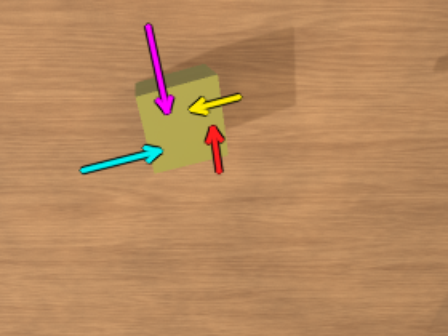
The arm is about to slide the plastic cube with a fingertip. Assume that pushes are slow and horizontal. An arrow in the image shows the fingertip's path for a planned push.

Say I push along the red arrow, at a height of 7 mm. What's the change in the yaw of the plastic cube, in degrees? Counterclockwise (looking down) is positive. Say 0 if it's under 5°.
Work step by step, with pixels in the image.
The push goes from (219, 171) to (212, 128).
In the image, it goes mostly up.
The center of mass is at (179, 117). Projected to the push's height, it's at (177, 111).
The push's line passes right of the center of mass.
Pushing up, right of the center of mass, turns it counterclockwise.
Answer: 17
